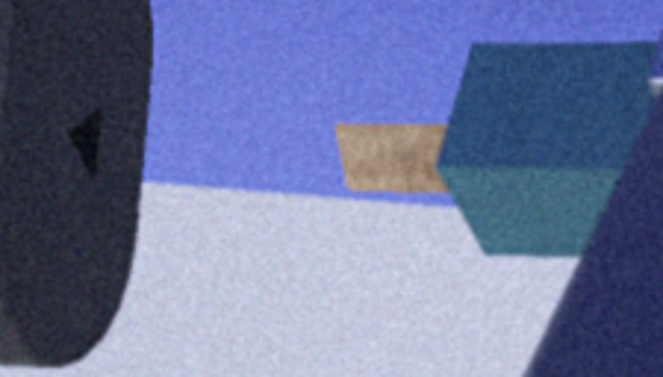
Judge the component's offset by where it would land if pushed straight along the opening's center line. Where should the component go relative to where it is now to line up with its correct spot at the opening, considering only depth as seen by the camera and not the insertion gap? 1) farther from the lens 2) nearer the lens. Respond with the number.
1

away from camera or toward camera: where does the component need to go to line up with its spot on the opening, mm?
away from camera, 1.8 mm

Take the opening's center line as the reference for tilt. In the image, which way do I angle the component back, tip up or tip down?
Tip up

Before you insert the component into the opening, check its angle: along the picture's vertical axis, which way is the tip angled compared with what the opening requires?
Down

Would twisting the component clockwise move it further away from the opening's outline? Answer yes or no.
Yes

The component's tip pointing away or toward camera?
away

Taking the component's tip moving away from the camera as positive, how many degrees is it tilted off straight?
10°

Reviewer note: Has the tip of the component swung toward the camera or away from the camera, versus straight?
The tip has swung 10° away from the camera.
